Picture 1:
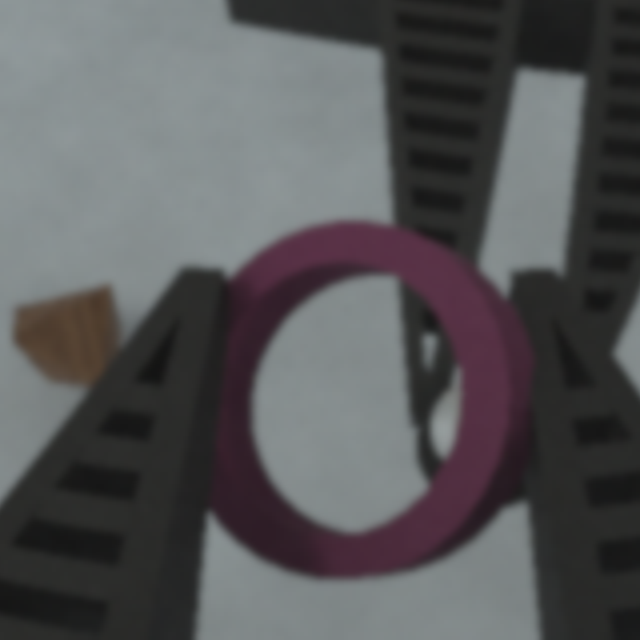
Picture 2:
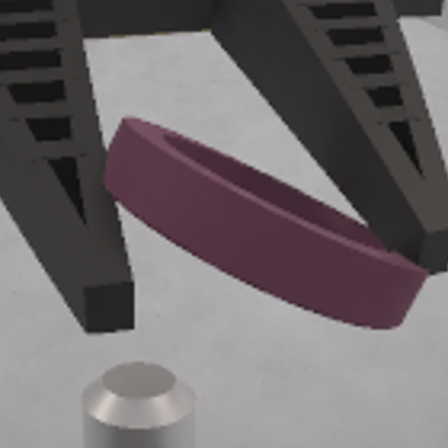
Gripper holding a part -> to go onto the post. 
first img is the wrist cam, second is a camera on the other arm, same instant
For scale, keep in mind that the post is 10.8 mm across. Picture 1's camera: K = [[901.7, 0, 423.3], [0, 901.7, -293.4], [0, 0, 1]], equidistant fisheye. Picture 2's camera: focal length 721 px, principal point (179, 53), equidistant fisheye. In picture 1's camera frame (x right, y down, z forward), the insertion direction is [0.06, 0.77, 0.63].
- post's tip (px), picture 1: (489, 425)
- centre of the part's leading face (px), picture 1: (364, 403)
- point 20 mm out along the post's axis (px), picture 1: (491, 402)
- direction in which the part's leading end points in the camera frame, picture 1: [0.50, 0.66, 0.56]
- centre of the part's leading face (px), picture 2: (250, 245)
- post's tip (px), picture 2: (138, 379)
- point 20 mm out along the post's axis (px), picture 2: (137, 174)
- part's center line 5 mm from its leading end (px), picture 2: (275, 196)
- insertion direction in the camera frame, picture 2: [-0.01, 1.00, 0.09]
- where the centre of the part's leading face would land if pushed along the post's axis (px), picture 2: (243, 374)
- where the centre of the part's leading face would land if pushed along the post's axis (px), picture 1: (381, 418)

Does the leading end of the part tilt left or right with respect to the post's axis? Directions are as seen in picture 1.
right

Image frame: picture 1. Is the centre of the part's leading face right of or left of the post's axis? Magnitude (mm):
9.9 mm left

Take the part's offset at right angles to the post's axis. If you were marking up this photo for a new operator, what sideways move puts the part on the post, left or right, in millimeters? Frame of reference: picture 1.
Right, 9.9 mm

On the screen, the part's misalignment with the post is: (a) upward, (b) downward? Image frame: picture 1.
(a) upward

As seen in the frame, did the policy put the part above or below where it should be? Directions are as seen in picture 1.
Above

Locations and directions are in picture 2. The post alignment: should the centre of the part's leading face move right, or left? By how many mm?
9.8 mm left

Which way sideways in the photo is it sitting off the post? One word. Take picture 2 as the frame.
right
